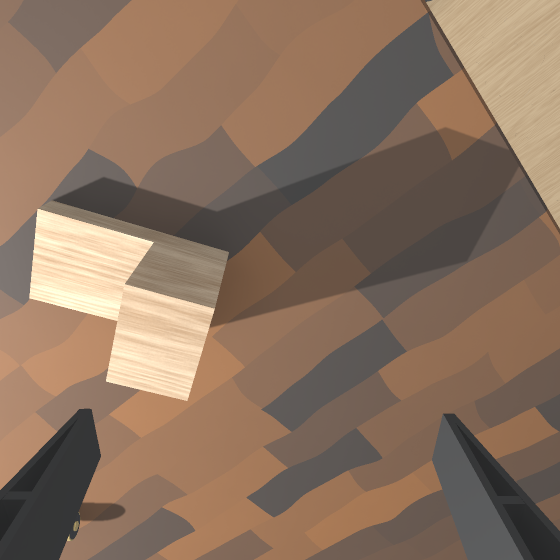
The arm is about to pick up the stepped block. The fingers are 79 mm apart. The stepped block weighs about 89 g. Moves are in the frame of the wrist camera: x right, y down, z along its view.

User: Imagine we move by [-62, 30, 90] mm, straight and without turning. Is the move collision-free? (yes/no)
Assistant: yes

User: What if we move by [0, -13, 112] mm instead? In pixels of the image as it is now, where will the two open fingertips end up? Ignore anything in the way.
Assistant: [192, 326] and [355, 329]

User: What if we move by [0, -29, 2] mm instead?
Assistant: [100, 305] and [434, 311]

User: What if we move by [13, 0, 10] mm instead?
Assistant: [162, 419] and [472, 423]
